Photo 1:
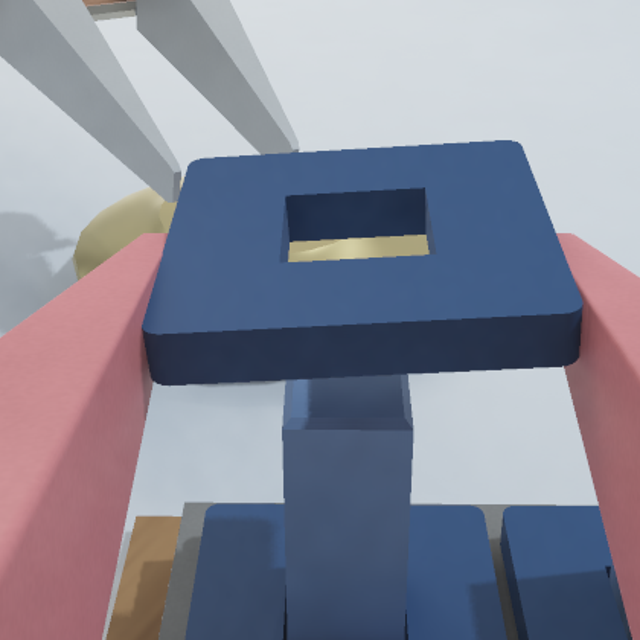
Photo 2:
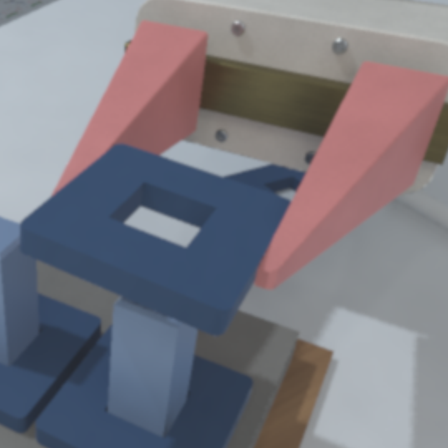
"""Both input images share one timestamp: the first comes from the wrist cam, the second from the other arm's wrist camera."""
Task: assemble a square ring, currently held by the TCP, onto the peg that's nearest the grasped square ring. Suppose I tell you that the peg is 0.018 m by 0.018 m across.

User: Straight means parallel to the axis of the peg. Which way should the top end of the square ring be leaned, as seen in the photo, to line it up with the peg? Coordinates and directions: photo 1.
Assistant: Right
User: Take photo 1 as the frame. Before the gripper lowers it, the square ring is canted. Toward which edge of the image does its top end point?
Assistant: Left
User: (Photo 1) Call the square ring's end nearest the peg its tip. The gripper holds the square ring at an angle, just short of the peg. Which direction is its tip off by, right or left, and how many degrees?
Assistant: Right, 4 degrees
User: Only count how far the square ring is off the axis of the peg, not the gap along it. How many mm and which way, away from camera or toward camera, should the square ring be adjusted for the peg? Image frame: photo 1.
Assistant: 1.1 mm toward the camera.
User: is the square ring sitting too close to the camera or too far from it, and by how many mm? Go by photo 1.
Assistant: too far from the camera, 1.1 mm
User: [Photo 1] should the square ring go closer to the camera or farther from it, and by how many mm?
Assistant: closer to the camera, 1.1 mm
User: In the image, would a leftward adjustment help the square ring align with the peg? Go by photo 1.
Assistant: Yes
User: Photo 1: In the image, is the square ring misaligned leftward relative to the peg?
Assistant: No
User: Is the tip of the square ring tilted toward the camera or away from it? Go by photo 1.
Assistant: away
